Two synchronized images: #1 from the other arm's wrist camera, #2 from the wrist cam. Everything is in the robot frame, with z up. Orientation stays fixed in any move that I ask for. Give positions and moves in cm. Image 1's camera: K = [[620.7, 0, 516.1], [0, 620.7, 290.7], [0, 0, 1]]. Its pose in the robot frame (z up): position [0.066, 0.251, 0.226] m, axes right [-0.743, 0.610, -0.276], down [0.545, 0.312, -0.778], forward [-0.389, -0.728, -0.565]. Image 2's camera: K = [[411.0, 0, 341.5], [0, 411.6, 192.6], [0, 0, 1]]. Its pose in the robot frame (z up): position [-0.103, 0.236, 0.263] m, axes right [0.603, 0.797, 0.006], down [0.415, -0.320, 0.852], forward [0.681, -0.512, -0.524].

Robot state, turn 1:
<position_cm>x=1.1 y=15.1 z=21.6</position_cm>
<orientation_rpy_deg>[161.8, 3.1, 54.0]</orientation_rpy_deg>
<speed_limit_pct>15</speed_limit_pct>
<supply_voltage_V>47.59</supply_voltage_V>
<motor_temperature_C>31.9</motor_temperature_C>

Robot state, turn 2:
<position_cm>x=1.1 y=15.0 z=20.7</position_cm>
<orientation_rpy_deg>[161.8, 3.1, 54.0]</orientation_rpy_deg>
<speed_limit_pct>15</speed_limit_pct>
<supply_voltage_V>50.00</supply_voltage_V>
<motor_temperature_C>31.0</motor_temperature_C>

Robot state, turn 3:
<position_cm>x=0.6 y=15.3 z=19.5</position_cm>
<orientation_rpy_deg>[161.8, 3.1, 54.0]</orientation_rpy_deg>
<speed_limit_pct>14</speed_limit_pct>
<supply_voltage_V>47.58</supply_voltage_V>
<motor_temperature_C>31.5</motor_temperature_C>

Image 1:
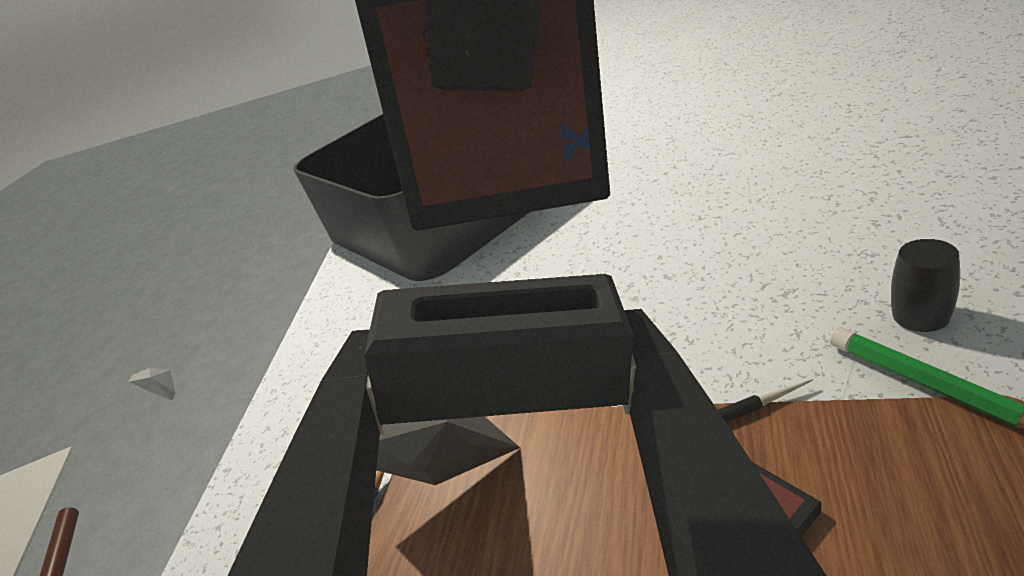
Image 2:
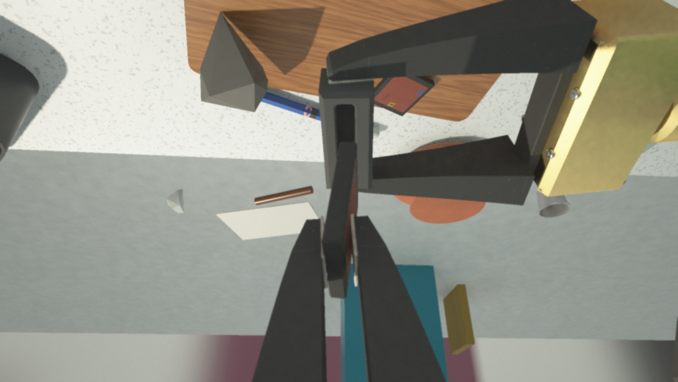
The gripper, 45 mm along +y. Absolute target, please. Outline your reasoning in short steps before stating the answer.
Now at x=0.6 y=15.3 z=19.5
Move by x=0.0 y=4.5 z=0.0
x: 0.6 + 0.0 = 0.6
y: 15.3 + 4.5 = 19.8
z: 19.5 + 0.0 = 19.5
Answer: x=0.6 y=19.8 z=19.5
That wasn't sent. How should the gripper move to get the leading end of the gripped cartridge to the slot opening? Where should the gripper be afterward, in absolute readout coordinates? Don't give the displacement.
x=1.1 y=14.8 z=17.3
